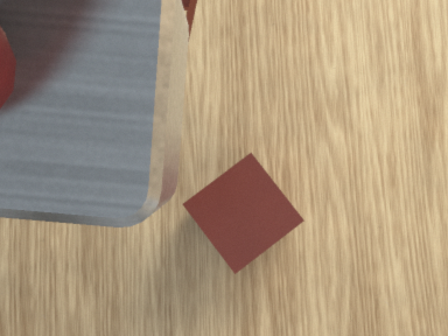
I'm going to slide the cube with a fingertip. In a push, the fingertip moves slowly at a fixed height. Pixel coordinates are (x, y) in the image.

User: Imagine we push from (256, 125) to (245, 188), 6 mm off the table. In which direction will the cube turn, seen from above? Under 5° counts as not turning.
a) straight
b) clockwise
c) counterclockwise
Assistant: a
